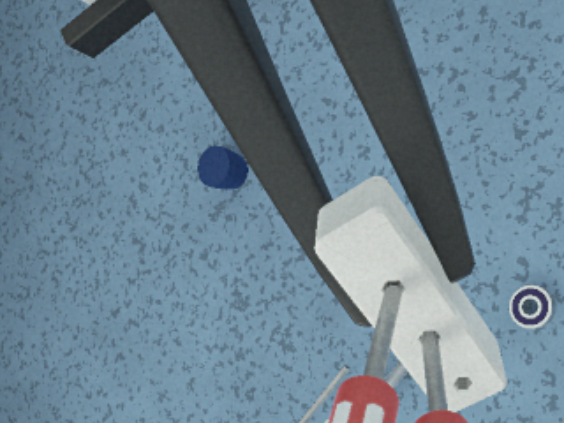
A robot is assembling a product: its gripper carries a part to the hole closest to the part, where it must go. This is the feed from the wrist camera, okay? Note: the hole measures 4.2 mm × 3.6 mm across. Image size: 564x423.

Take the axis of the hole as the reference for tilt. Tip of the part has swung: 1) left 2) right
2

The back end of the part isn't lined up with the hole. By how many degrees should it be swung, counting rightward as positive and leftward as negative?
+9°

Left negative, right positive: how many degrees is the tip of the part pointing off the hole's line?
9°
